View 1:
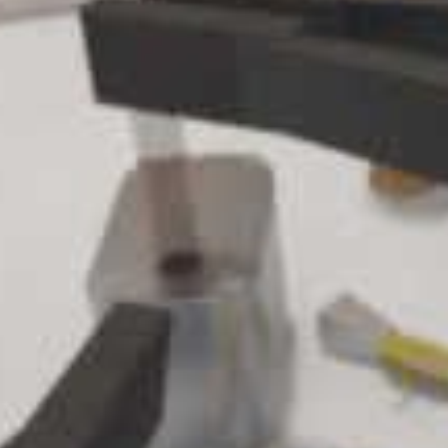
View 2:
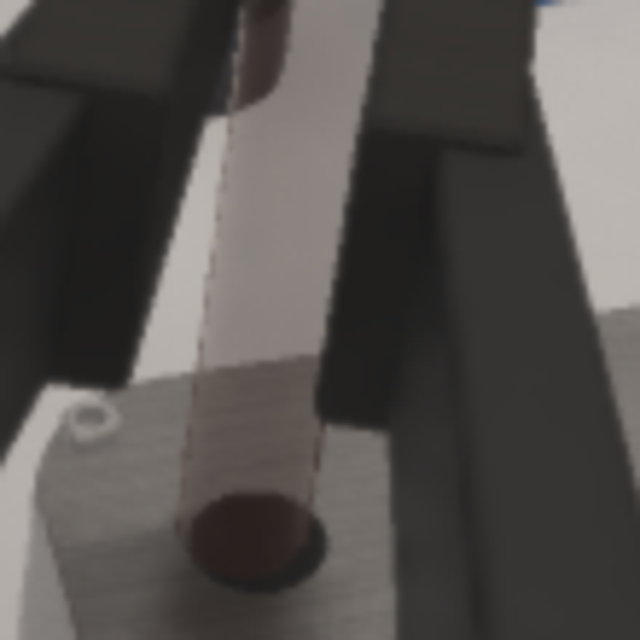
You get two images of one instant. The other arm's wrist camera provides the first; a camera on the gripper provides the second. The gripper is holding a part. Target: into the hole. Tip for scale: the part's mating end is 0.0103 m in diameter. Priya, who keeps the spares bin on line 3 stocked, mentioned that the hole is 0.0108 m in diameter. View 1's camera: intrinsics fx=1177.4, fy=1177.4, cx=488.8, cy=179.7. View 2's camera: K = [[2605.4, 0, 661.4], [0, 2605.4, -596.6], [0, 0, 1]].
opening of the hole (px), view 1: (179, 263)
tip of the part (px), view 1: (179, 262)
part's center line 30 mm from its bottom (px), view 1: (159, 144)
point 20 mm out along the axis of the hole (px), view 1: (167, 186)
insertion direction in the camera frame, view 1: [0.00, 0.87, 0.49]
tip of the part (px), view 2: (241, 533)
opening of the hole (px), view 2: (258, 540)
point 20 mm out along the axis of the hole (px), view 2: (290, 327)
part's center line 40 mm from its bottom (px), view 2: (304, 86)
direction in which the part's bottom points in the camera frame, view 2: [-0.16, 0.94, 0.30]
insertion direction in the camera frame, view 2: [-0.17, 0.94, 0.31]
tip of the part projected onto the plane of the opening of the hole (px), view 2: (239, 547)
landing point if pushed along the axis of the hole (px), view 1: (180, 267)

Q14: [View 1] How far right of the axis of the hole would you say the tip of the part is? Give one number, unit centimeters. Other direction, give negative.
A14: 0.0

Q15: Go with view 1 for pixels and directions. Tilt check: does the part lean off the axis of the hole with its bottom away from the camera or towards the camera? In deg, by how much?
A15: 0 deg

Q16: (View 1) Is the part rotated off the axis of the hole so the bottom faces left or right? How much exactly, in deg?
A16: 0 deg

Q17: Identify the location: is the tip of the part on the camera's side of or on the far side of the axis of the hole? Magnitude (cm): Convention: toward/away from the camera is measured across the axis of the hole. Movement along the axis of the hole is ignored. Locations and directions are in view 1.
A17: camera's side, 0.2 cm

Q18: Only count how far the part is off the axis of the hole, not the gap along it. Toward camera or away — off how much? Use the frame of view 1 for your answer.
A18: 2 mm toward the camera.

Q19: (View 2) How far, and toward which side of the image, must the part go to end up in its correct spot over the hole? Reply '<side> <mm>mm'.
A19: right 1mm
